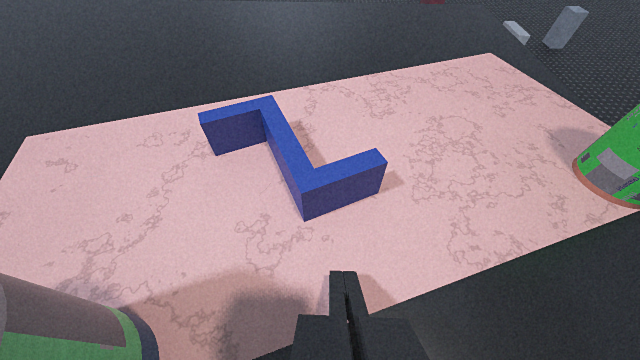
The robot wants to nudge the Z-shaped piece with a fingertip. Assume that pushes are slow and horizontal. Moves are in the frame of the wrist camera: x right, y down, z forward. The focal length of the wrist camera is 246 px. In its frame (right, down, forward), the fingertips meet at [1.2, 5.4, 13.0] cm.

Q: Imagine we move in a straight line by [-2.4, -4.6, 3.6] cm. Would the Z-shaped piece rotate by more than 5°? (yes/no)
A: no

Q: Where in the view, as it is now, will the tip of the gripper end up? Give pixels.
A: [301, 192]

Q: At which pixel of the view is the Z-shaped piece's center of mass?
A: [286, 152]

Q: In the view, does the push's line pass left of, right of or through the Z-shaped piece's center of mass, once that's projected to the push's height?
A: Through it

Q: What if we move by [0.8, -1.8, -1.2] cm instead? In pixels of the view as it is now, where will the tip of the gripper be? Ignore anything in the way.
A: [361, 255]
